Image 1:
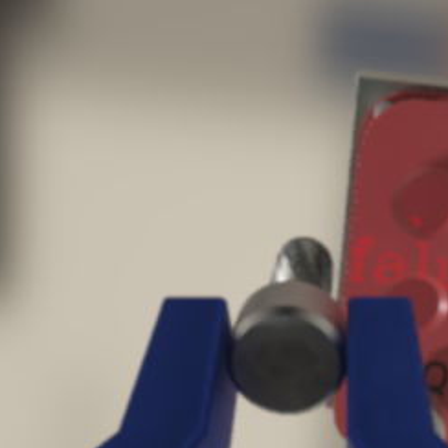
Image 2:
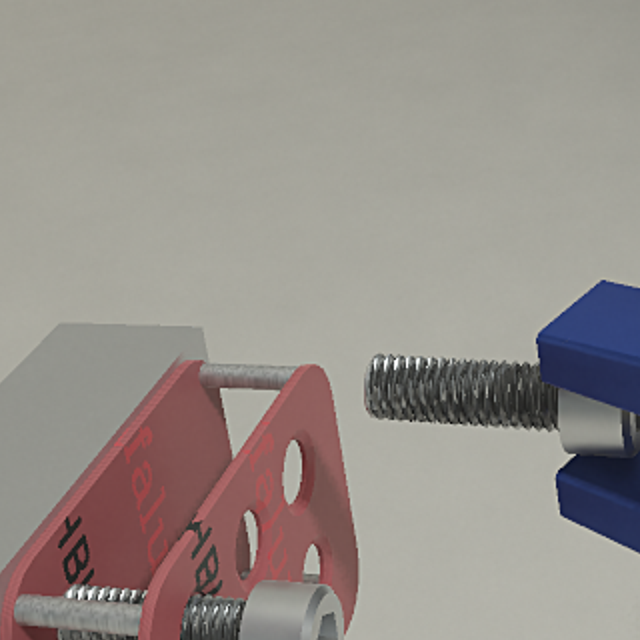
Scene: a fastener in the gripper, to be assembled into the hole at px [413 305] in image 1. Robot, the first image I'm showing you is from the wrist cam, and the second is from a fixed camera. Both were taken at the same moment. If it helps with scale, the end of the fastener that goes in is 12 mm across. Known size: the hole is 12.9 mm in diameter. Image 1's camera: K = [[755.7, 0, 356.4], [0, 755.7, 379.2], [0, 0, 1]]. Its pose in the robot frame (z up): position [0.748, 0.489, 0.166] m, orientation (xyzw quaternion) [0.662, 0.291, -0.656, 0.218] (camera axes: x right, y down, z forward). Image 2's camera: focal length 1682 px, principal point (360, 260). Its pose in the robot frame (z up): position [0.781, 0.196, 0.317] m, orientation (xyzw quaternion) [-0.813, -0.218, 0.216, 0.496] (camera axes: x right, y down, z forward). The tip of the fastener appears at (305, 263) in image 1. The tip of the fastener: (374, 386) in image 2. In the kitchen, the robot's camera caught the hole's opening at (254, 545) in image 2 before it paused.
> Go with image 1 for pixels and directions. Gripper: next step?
Tilt the fastener's back end 2 deg toward the camera, pivoting on its leading end. Move the fastener 23.9 mm right and 17.9 mm away from the camera. Then slide it straight in.
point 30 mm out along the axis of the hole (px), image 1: (423, 354)
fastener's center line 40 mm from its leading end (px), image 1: (290, 344)
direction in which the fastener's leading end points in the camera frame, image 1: [0.00, -0.46, 0.89]
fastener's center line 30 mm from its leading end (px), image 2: (537, 396)
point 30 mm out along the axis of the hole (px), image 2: (411, 558)
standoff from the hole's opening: 22.2 mm
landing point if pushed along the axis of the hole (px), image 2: (259, 381)
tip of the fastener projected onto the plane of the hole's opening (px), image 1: (311, 235)

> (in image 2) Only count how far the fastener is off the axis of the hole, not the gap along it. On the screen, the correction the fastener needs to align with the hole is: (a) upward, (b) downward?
(b) downward

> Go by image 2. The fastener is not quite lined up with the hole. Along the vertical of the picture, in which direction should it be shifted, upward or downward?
Downward
